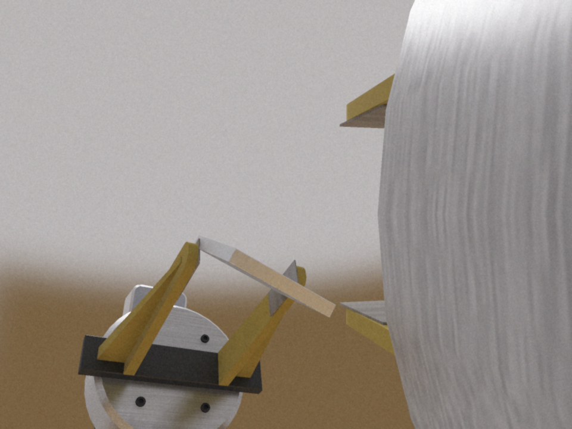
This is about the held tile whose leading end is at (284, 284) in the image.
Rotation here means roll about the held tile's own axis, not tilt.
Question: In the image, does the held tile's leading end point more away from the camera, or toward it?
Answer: toward
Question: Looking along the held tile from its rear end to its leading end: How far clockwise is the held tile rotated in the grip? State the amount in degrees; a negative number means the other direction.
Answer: -16
